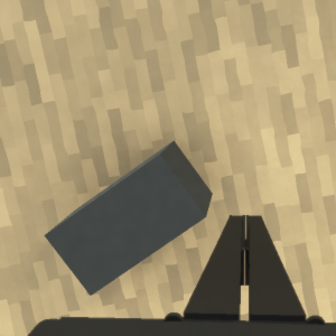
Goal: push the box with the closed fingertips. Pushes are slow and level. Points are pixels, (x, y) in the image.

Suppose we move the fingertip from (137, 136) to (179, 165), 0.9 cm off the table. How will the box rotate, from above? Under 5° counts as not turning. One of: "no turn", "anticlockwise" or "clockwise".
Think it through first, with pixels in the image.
In the image, it goes mostly right.
The center of mass is at (135, 212). Projected to the push's height, it's at (140, 205).
The push's line passes above the center of mass.
Pushing right, above the center of mass, turns it clockwise.
Answer: clockwise
